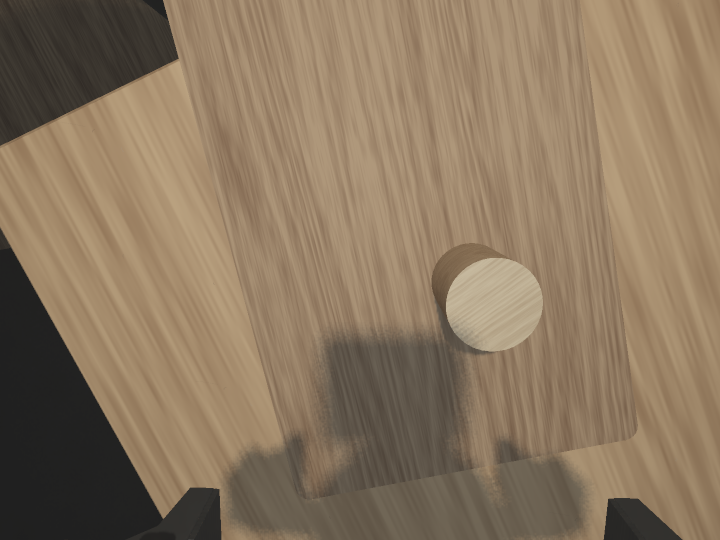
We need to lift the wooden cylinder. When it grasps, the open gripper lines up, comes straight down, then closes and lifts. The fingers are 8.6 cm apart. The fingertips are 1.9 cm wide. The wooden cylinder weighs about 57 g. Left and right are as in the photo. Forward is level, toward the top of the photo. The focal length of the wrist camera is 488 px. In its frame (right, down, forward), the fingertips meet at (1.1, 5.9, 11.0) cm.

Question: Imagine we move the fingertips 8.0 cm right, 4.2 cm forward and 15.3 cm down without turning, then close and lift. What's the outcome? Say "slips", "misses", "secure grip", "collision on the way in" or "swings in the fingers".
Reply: collision on the way in

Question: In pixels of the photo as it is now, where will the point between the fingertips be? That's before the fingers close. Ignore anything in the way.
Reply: (544, 252)

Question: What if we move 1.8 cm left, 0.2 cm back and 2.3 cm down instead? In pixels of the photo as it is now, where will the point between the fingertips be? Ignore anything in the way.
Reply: (338, 475)

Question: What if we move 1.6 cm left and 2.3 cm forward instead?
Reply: (339, 434)
